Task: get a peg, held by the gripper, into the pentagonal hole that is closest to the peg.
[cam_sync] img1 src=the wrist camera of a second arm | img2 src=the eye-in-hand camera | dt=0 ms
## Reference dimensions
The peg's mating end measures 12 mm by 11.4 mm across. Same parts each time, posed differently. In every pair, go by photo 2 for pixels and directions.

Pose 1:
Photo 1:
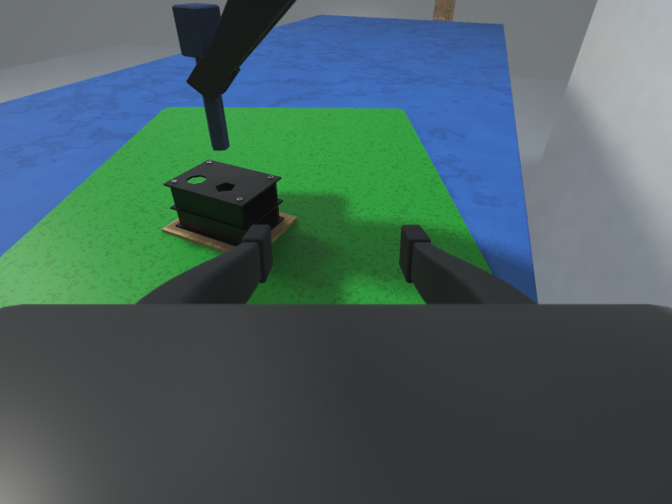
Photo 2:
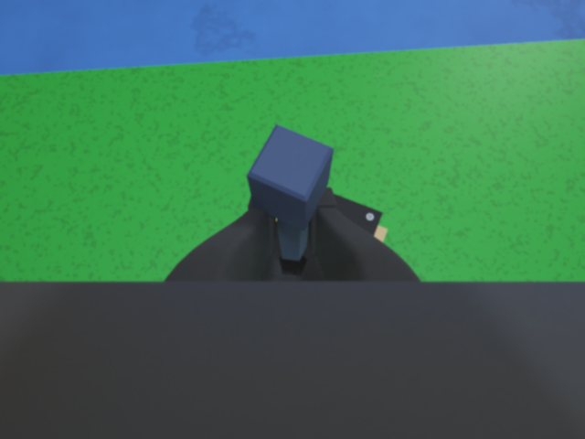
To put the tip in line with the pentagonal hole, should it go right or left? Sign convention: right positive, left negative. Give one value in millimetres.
0.0

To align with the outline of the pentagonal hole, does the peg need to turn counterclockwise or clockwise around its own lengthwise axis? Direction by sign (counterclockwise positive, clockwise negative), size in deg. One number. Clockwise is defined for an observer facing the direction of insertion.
3

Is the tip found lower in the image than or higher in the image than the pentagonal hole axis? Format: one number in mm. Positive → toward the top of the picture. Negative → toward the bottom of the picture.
-1.6

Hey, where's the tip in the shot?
(292, 248)

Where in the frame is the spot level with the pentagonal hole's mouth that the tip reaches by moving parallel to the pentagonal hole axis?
(292, 265)

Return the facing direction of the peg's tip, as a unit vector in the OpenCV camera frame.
[0.01, 0.35, 0.94]

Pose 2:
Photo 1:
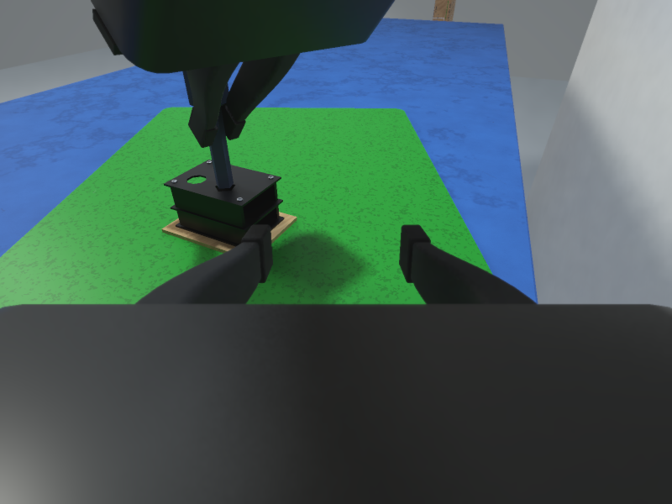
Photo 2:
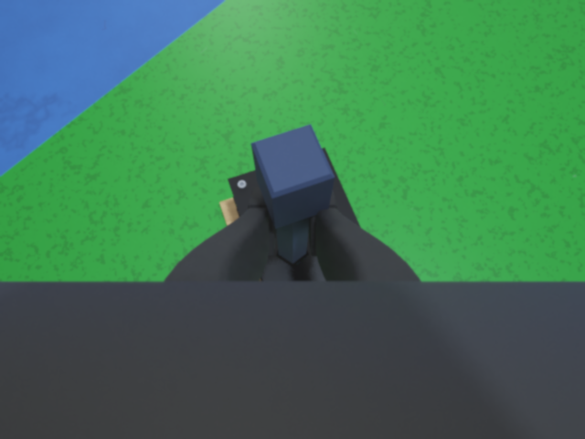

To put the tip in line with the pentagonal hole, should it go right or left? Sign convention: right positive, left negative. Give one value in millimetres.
0.0

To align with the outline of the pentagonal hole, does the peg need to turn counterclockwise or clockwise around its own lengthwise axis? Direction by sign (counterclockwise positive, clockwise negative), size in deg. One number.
0

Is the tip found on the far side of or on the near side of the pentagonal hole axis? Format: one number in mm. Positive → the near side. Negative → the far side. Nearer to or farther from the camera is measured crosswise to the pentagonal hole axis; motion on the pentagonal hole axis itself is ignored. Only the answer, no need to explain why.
0.2

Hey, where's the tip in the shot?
(292, 249)

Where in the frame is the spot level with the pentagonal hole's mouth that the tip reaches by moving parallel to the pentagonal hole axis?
(292, 250)

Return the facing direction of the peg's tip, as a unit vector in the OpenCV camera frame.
[0.00, 0.36, 0.93]

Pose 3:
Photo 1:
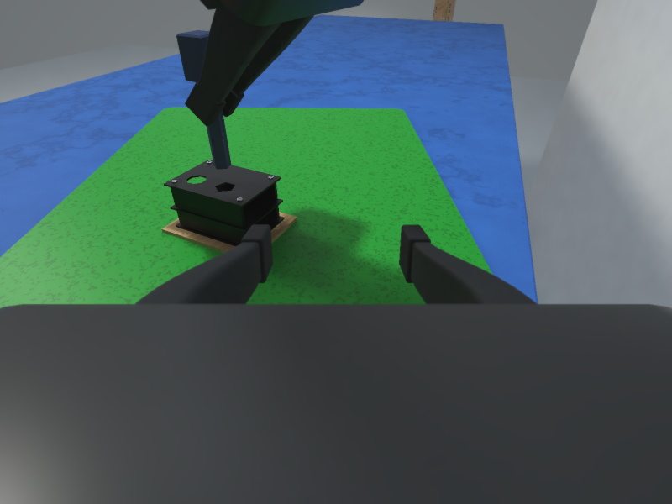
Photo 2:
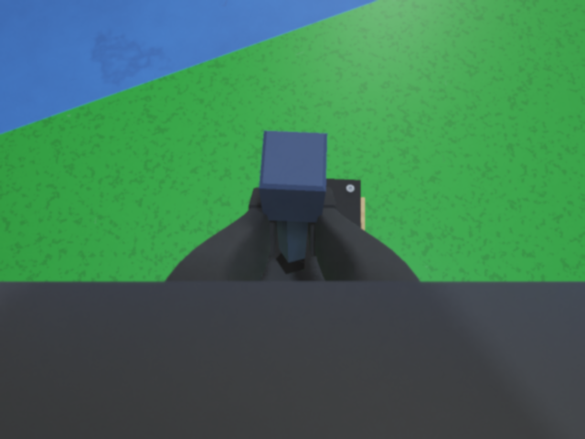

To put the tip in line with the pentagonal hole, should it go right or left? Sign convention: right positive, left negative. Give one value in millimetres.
-0.8

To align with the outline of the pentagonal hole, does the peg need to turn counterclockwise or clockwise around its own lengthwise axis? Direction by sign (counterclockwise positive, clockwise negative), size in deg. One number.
0

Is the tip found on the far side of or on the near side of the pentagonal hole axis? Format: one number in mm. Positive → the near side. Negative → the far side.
0.1

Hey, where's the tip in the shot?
(293, 249)

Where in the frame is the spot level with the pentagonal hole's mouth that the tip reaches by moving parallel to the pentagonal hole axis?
(293, 259)

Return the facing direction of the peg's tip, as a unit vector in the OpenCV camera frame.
[0.00, 0.36, 0.93]

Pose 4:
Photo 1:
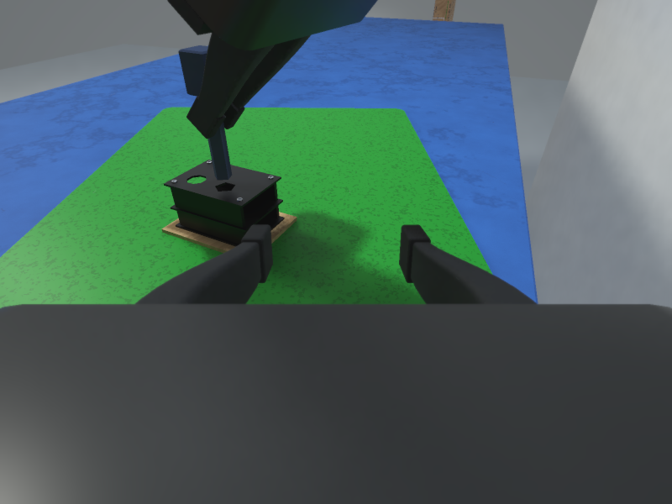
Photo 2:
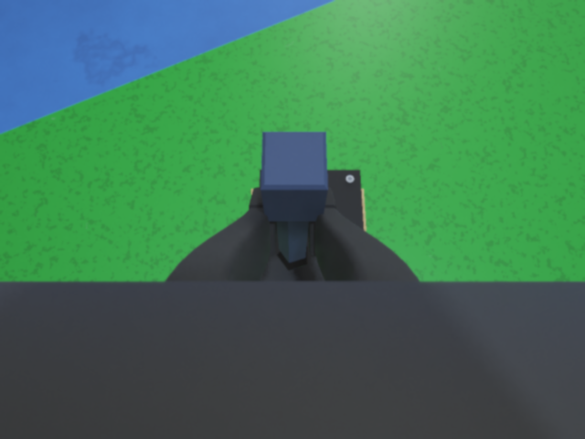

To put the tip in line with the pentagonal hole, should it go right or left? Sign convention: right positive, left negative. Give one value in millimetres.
0.0

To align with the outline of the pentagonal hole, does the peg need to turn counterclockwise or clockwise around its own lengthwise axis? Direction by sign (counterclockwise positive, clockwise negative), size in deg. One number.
0

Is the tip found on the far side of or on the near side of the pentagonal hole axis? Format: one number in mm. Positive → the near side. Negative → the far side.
0.0

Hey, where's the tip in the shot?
(293, 249)

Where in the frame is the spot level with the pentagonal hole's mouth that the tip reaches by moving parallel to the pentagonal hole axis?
(293, 254)

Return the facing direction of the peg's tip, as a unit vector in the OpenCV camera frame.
[0.00, 0.36, 0.93]

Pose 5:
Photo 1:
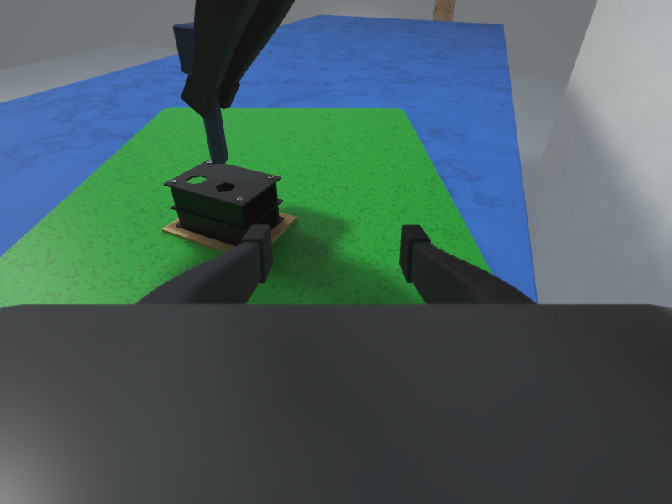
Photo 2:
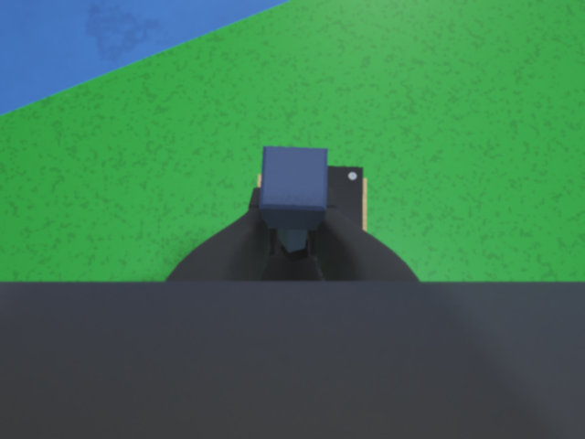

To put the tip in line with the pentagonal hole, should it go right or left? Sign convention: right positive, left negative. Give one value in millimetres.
0.8

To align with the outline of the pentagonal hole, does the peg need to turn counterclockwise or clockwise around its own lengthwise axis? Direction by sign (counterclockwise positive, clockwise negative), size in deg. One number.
0

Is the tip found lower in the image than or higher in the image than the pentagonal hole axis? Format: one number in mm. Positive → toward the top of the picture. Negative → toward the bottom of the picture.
0.1

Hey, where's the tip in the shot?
(293, 239)

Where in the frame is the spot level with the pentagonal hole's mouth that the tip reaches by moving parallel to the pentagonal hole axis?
(293, 248)

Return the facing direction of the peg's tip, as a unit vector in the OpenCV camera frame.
[0.00, 0.25, 0.97]
